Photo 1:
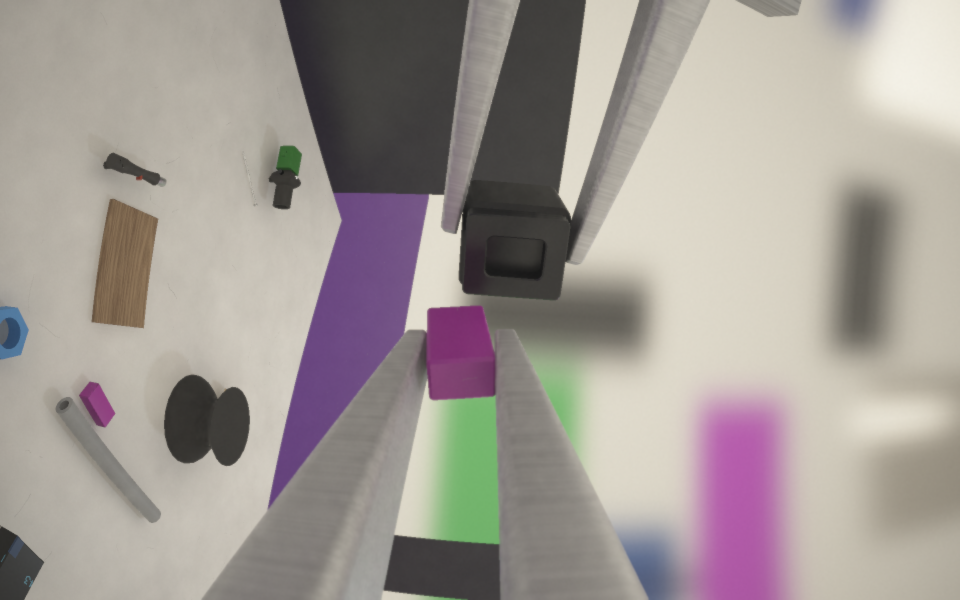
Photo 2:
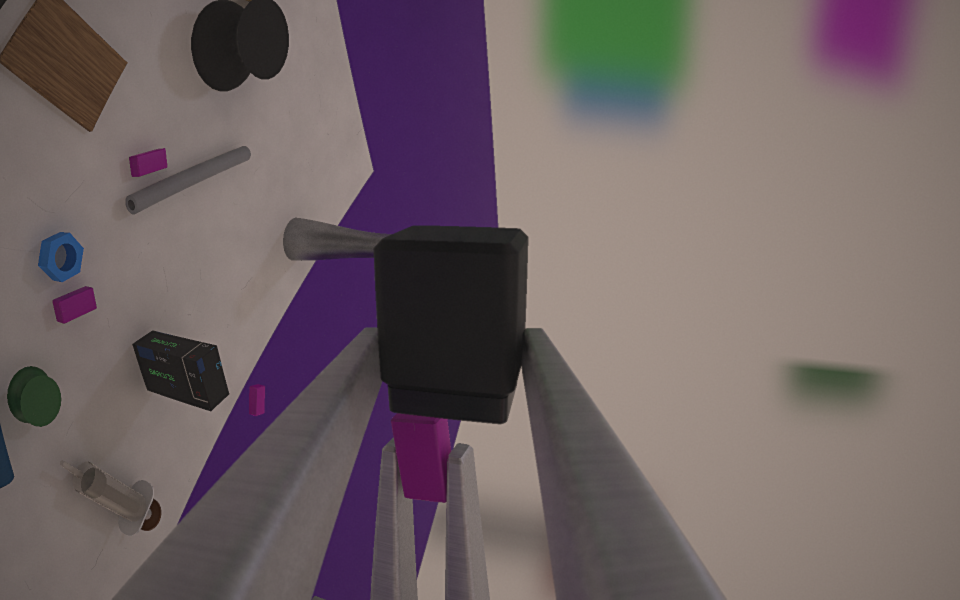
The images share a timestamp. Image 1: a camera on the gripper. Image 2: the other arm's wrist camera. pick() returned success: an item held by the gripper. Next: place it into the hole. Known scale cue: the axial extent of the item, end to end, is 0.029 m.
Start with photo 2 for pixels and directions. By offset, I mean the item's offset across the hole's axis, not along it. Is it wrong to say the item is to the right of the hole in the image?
Yes
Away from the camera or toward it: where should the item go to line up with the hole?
Toward it
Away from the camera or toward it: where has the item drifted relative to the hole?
Away from it
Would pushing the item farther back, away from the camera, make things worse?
Yes
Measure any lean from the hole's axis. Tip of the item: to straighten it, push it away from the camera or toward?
Toward
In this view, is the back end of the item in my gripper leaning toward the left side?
No
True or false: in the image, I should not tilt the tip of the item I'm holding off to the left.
True
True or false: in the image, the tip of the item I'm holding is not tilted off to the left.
False
